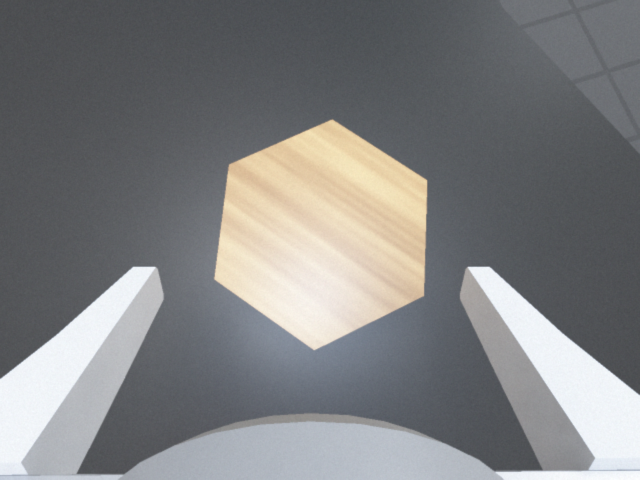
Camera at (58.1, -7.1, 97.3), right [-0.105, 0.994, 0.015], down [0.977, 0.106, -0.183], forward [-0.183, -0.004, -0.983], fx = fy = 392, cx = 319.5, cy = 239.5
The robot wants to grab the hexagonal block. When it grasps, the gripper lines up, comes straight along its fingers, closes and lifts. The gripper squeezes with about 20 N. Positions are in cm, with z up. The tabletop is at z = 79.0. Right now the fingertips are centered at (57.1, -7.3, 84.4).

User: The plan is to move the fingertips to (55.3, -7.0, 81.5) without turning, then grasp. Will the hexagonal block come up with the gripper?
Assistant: Yes

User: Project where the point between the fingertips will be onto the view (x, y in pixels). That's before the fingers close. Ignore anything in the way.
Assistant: (324, 242)

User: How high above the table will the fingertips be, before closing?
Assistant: 2.5 cm

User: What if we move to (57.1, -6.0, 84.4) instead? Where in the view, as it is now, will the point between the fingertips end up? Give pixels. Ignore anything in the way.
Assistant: (350, 285)

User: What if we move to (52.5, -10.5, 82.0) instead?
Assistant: (245, 163)

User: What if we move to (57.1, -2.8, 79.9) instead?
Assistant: (413, 300)

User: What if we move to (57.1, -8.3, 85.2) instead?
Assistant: (278, 276)

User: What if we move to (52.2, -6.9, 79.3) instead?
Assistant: (332, 186)

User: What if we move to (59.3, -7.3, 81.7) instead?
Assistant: (306, 343)

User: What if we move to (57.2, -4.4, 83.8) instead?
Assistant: (395, 294)

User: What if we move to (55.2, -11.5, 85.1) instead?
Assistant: (187, 205)
